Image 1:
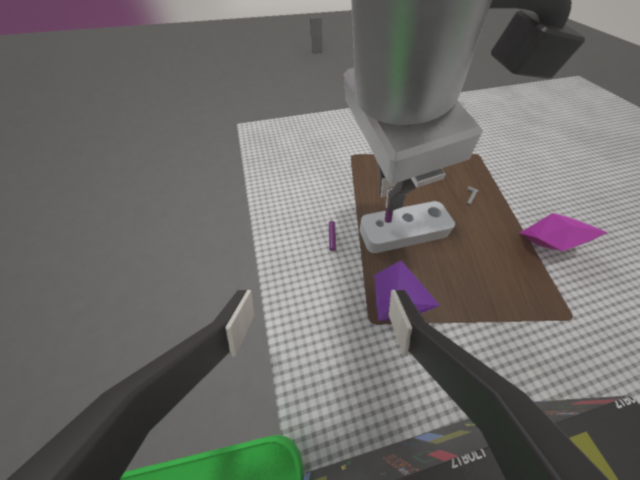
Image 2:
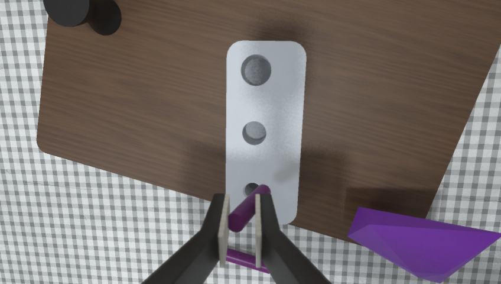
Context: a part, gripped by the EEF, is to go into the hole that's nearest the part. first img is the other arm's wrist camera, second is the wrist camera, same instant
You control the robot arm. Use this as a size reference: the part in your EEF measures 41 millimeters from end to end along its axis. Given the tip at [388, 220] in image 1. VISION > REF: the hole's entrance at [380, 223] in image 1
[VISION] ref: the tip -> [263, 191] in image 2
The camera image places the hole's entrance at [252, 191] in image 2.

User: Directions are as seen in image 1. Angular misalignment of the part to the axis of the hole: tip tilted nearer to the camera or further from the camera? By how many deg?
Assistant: Nearer, 12°
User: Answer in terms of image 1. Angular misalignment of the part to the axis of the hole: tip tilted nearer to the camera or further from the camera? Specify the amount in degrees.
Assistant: Nearer, 12°
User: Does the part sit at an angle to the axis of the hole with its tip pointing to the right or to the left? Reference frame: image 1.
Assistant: Right
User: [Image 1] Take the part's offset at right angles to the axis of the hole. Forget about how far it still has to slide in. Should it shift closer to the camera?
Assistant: No
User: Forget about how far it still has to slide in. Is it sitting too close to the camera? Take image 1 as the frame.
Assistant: Yes
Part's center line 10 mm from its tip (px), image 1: [389, 213]
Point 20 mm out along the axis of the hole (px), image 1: [383, 212]
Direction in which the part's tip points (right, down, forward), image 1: [0.05, 0.74, 0.67]
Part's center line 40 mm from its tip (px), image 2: [236, 221]
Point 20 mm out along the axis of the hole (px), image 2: [248, 204]
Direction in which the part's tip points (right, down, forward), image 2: [0.34, -0.17, 0.93]
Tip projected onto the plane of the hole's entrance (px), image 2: [264, 184]
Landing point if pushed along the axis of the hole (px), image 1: [386, 227]
